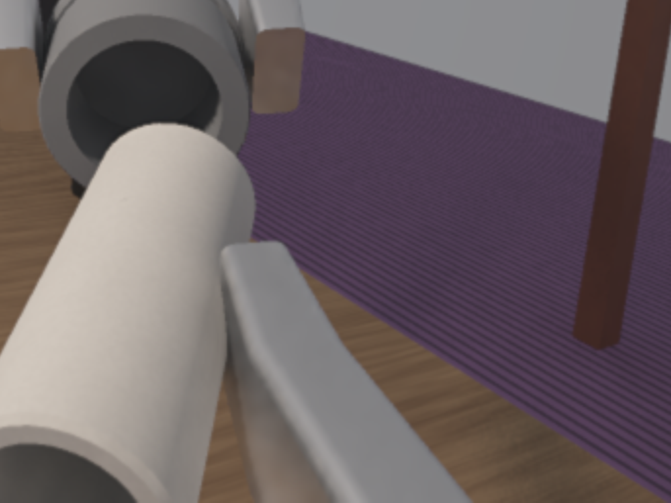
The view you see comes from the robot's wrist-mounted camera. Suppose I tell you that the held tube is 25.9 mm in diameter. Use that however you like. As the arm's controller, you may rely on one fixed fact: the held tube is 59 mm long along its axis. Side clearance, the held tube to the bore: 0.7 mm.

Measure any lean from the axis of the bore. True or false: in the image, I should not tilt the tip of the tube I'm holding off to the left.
False

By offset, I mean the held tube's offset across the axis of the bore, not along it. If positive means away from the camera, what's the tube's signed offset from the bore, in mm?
+8.2 mm

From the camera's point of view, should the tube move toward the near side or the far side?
Toward the near side.

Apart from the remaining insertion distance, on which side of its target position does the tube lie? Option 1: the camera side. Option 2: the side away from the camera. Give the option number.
2

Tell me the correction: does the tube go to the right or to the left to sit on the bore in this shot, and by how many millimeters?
To the left, 4.6 millimeters

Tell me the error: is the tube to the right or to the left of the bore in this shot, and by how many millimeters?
To the right, 4.6 millimeters
